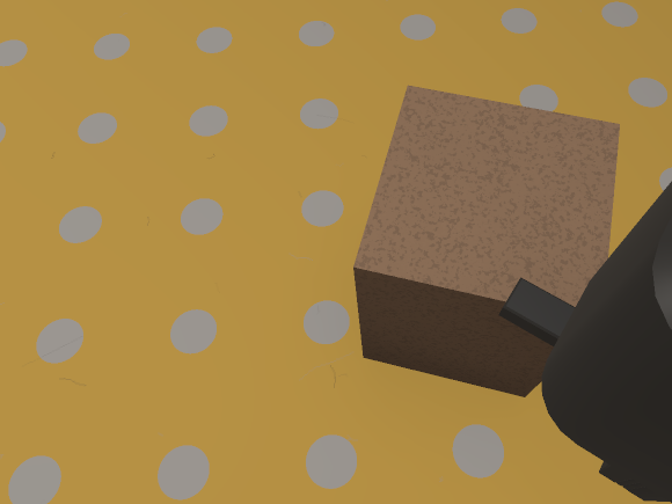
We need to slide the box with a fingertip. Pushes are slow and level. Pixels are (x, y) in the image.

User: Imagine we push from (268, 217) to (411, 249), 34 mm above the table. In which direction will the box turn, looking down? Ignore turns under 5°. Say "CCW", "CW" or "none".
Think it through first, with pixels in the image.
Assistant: In the image, it goes mostly right.
The center of mass is at (472, 258). Projected to the push's height, it's at (470, 265).
The push's line passes through the center of mass.
Pushing right, through the center of mass, slides it with almost no turn.
Answer: none
